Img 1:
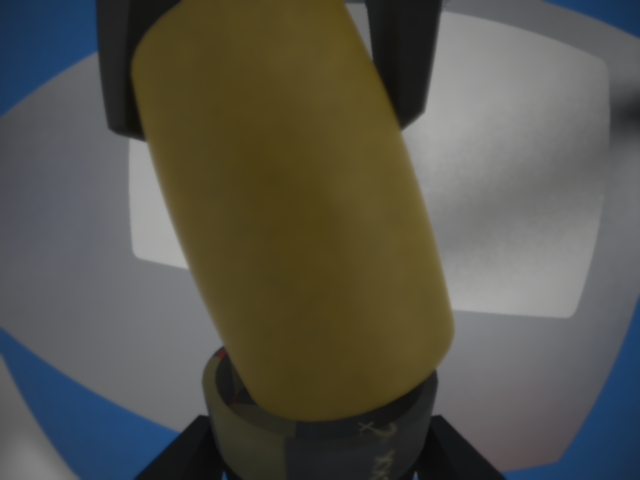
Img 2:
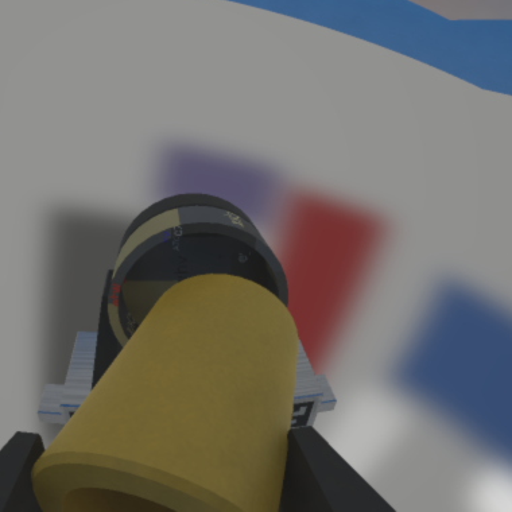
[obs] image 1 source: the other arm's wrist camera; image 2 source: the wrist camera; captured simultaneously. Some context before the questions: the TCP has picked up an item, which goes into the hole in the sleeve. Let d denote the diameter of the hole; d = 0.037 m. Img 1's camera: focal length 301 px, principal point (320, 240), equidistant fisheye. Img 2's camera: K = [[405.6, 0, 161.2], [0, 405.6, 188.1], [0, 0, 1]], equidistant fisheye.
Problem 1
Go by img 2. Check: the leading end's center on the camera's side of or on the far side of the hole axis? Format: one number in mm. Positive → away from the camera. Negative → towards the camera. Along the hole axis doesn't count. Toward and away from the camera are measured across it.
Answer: 5

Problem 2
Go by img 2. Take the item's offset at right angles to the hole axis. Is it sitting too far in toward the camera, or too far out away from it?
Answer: Too far out away from it
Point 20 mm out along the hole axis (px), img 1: (319, 256)
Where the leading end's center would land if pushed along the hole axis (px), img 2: (217, 324)
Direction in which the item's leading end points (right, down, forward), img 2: [0.33, -0.23, 0.92]
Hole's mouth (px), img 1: (319, 366)

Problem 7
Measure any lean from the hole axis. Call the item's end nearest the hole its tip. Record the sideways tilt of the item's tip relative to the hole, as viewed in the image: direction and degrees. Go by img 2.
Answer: Right, 19°

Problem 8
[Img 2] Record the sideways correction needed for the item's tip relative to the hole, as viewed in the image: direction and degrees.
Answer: Left, 19°
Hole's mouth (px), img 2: (199, 308)
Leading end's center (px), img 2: (221, 342)
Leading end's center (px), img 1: (347, 343)
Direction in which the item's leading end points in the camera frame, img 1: [0.33, 0.93, 0.14]

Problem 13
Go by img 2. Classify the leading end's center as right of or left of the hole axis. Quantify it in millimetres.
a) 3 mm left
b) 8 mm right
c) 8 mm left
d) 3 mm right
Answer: d

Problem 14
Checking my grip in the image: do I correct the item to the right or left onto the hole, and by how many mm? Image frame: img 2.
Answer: Left, 3 mm
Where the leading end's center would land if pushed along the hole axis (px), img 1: (345, 380)
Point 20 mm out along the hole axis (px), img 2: (209, 363)
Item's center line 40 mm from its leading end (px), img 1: (256, 91)
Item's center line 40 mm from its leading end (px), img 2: (160, 491)

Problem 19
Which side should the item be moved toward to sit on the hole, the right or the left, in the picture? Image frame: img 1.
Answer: left

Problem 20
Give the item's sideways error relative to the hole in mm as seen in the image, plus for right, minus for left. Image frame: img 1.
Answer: +4 mm
